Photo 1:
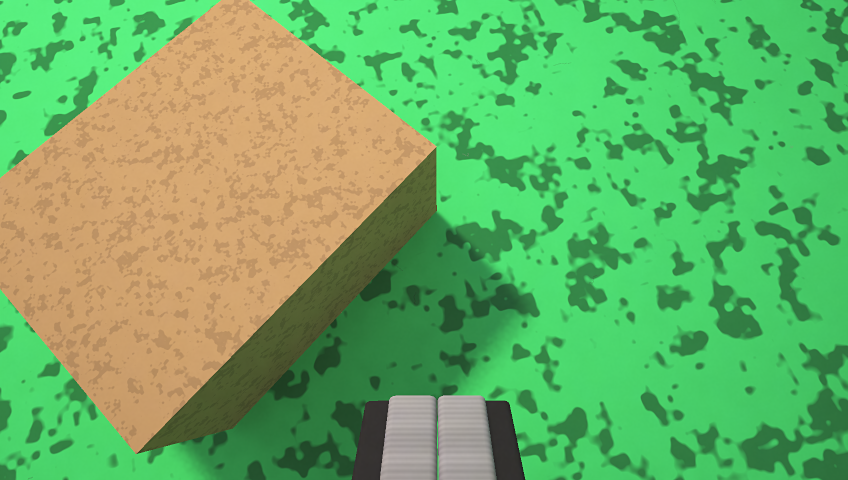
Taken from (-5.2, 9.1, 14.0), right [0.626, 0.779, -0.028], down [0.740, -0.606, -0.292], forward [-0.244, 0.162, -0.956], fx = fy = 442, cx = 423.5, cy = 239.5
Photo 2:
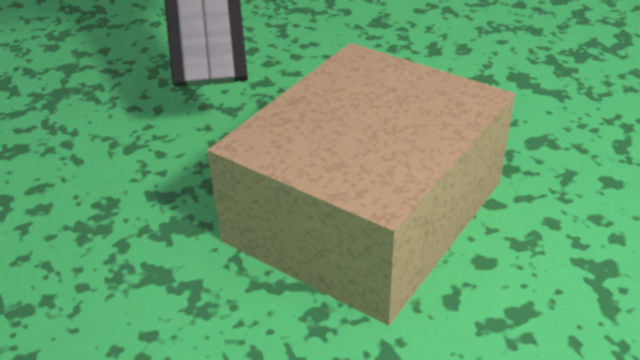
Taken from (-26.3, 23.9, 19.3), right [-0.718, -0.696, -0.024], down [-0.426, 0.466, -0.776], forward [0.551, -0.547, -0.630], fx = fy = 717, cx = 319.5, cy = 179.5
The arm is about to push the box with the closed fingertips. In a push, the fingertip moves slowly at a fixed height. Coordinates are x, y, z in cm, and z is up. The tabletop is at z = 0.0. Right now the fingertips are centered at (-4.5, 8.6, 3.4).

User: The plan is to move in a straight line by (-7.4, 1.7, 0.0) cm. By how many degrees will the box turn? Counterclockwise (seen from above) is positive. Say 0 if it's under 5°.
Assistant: 29

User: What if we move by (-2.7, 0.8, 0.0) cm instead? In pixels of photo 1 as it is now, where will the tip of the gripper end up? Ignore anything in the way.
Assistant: (390, 300)

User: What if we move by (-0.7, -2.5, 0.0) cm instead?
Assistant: (329, 465)

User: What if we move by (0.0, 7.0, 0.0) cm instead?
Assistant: (655, 227)

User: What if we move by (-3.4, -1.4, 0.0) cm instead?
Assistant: (301, 334)

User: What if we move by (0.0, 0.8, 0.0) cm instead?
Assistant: (465, 392)

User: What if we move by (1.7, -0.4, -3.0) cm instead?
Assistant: (464, 466)
